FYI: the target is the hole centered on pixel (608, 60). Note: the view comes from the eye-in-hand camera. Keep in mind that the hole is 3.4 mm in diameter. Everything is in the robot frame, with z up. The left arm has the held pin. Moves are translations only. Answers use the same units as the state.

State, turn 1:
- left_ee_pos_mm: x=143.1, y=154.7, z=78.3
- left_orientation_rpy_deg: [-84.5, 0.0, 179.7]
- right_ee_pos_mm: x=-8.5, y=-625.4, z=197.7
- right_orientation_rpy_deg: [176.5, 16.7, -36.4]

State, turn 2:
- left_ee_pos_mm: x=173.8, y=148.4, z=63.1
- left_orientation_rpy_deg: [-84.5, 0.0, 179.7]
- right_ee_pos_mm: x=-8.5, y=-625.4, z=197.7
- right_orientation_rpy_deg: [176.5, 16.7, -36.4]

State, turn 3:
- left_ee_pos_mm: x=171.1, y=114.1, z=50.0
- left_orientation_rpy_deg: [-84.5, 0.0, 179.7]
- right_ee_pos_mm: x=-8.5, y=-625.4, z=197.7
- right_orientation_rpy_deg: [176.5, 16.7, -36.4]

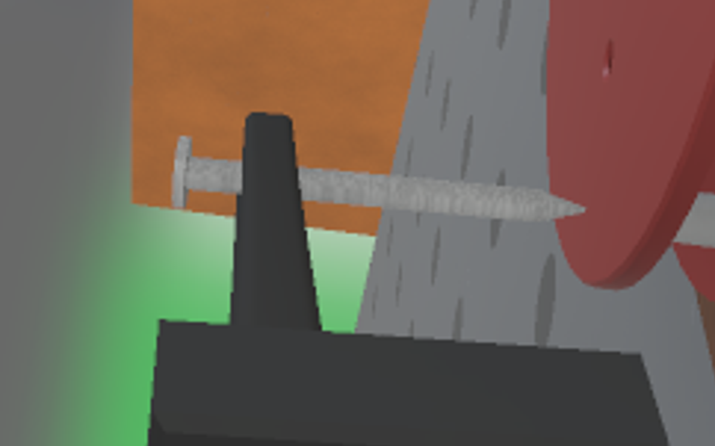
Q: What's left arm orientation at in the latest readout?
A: [-84.5, 0.0, 179.7]
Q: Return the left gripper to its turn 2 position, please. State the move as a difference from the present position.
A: x=2.7, y=34.3, z=13.1
